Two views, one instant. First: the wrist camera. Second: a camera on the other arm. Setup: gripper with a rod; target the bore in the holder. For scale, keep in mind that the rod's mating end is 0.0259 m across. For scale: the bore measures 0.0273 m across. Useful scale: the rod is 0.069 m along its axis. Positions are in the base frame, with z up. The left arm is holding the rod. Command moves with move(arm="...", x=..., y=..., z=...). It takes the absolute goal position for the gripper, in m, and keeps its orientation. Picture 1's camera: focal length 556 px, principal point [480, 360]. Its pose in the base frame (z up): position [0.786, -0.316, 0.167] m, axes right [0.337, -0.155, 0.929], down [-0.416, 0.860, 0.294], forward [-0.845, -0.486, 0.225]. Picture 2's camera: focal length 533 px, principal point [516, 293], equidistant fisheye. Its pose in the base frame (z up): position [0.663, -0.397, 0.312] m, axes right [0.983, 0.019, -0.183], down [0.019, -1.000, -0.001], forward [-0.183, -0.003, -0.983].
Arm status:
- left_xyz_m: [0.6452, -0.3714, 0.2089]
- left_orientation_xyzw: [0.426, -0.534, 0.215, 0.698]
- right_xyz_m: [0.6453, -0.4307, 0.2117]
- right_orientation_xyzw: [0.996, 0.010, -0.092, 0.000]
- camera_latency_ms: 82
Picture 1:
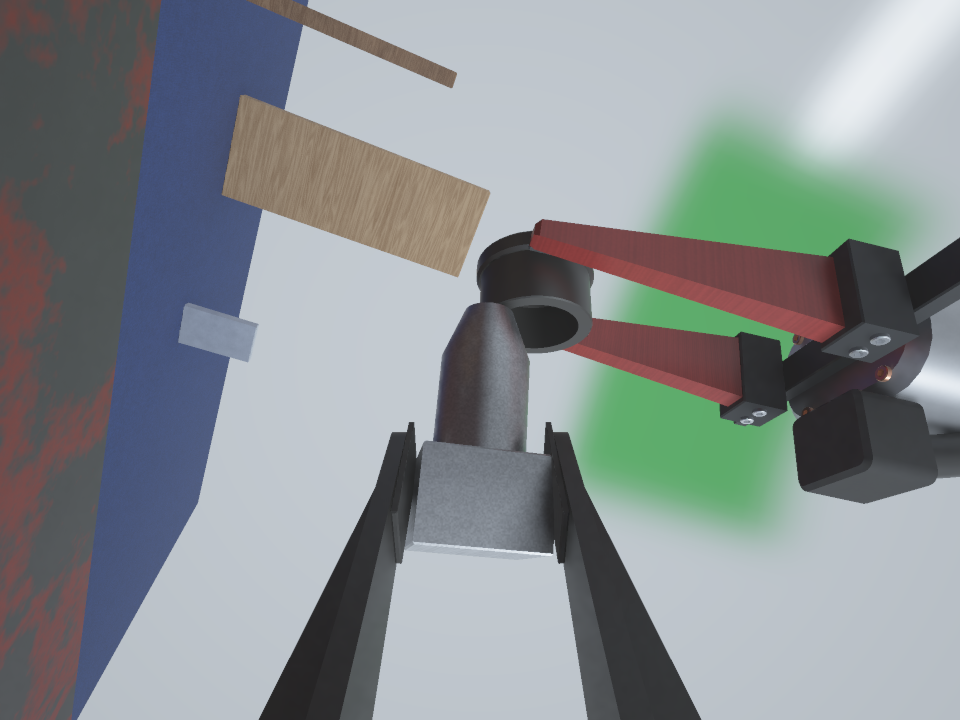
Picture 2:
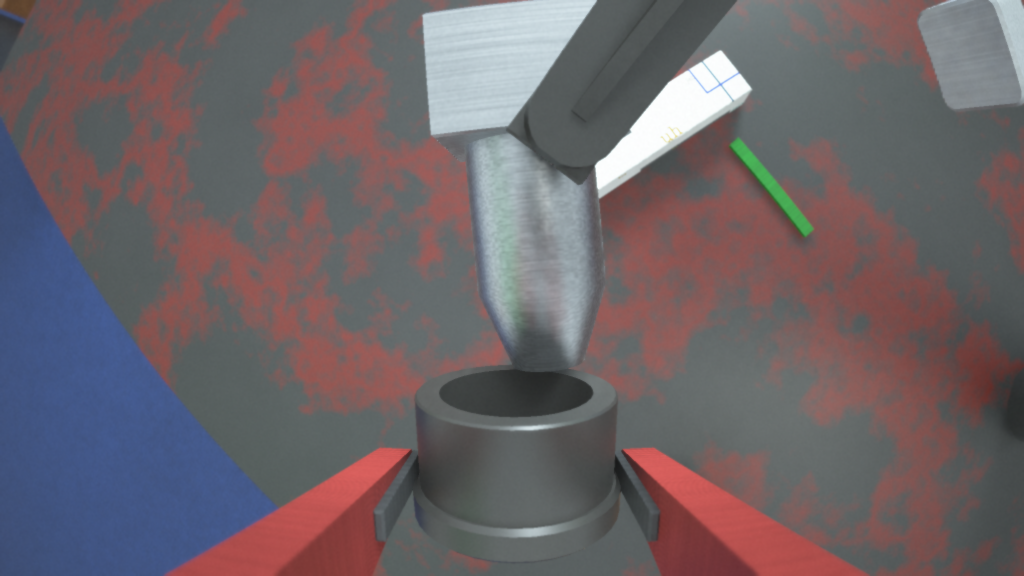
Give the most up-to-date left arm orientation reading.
[0.426, -0.534, 0.215, 0.698]

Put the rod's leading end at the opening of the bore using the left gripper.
move(arm="left", x=0.6416, y=-0.3744, z=0.2257)
